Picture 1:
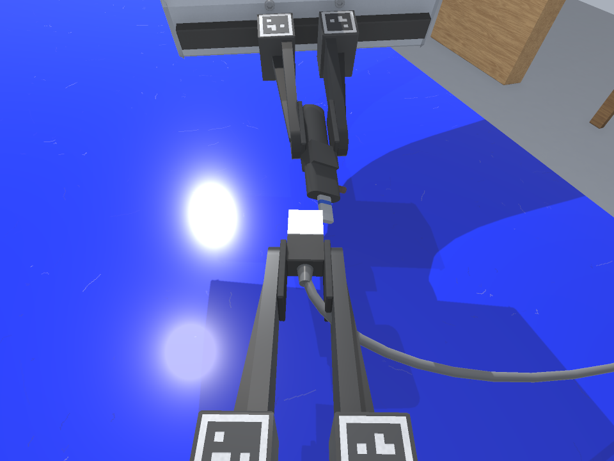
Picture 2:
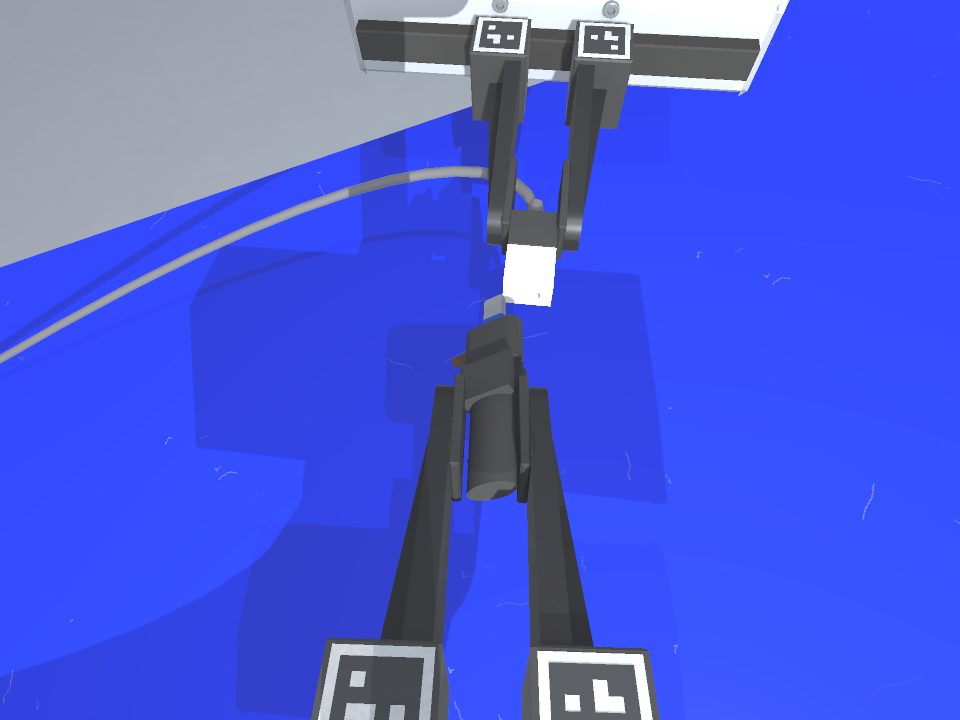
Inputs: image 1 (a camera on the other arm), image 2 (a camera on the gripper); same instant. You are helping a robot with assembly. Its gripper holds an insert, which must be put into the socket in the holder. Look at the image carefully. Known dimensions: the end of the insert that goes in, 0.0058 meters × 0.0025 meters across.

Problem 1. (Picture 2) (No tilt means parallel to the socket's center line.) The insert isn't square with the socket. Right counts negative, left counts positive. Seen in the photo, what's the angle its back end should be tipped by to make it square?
5°

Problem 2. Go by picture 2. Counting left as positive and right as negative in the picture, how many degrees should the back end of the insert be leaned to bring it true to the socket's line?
5°

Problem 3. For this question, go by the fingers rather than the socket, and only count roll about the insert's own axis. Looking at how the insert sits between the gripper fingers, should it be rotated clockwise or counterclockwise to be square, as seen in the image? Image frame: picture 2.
Clockwise

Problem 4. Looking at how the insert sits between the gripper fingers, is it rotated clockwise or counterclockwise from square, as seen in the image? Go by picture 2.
Counterclockwise

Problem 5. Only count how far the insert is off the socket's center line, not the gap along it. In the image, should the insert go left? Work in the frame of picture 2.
No

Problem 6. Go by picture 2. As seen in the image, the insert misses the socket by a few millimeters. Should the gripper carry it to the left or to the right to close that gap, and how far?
To the right, 8.2 mm

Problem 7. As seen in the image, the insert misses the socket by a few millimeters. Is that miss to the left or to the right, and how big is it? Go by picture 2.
To the left, 8.2 mm

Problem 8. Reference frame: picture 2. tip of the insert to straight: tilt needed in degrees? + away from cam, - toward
-18°

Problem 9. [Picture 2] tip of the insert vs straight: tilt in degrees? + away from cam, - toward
+18°

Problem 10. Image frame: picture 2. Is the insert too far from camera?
Yes

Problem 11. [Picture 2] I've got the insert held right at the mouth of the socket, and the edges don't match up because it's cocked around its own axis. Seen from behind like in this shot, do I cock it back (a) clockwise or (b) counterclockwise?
a

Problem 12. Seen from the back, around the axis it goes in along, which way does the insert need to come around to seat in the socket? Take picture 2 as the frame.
Clockwise

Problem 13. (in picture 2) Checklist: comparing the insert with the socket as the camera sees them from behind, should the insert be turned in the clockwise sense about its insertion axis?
Yes
